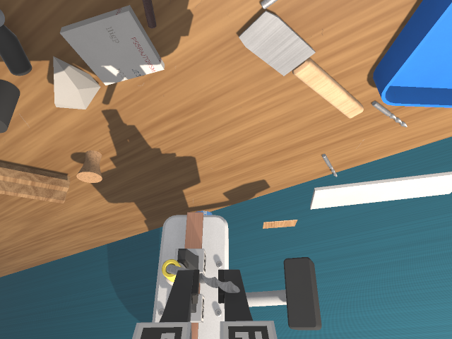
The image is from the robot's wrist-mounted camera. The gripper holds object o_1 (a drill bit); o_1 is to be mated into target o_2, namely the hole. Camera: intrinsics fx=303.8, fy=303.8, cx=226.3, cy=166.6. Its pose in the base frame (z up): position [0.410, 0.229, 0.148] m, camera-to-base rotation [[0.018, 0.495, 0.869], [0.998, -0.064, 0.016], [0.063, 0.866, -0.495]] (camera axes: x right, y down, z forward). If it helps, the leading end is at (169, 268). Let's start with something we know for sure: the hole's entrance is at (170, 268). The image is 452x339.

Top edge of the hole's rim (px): (171, 262)
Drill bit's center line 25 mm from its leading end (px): (194, 276)
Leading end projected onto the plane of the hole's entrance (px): (171, 270)
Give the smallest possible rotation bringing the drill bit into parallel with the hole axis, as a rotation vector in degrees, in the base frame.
[0, -19, 36]
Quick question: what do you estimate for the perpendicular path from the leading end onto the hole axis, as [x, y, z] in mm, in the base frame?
[0.0, -0.7, -1.3]
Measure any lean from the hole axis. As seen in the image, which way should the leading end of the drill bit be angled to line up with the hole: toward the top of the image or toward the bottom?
bottom
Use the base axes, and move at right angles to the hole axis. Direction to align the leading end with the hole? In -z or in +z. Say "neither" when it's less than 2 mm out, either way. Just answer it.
neither
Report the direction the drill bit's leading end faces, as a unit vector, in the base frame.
[0.75, -0.58, -0.32]
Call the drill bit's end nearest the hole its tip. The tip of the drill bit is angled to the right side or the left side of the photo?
It is angled to the left side.
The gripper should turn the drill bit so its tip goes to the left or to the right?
So the tip goes to the right.
